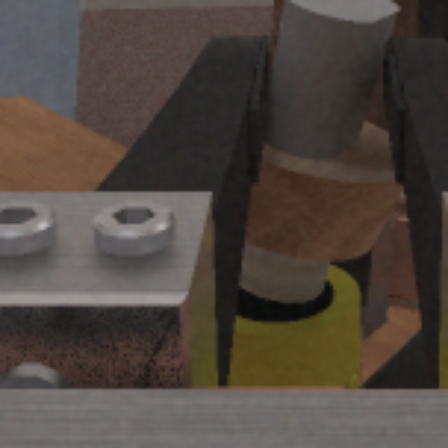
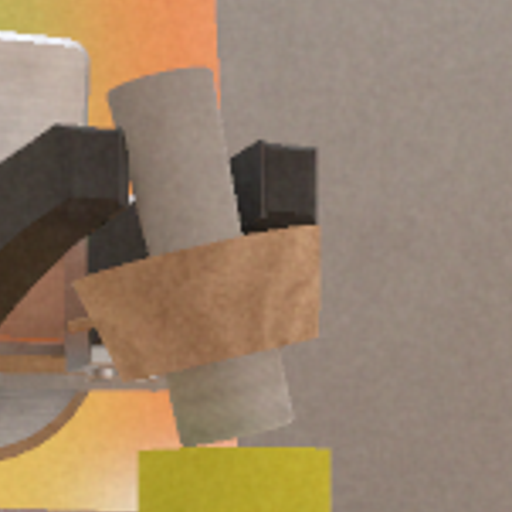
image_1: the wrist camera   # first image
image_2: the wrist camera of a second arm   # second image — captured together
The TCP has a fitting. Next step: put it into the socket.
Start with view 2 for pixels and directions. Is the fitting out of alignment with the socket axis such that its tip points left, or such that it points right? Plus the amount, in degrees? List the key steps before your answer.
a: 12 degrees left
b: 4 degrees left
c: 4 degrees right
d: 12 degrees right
Tip at [237, 434]
30 mm back along its center line: [181, 187]
If it were straight, that would be at [235, 186]
The difference has a component of 53.0 px left
At about 8.29 px/mm, that's 53.0 / 8.29 = 6.4 mm
Its tail end leans asin(6.4 / 30) = 12° that way, so its tip points right
Answer: d
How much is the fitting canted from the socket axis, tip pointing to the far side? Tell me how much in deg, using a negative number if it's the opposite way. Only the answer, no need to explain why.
7
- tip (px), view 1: [274, 278]
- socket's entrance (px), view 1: [276, 293]
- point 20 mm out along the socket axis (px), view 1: [274, 162]
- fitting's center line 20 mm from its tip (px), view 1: [307, 148]
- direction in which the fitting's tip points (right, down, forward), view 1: [-0.23, 0.95, 0.23]
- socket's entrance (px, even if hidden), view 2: [233, 451]
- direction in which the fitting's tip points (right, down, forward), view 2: [0.22, 0.97, 0.12]
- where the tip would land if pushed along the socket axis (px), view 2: [237, 451]
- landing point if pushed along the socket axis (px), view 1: [274, 291]
